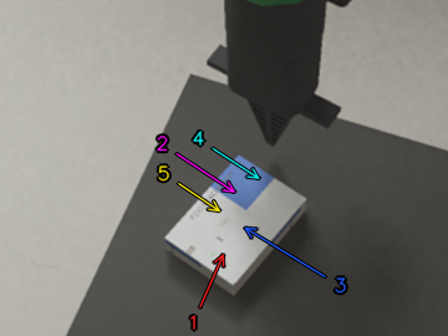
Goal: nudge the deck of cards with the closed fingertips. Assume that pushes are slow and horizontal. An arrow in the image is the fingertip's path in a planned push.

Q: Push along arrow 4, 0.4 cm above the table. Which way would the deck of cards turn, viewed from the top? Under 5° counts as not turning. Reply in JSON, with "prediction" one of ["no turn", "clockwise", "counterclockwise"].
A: {"prediction": "clockwise"}
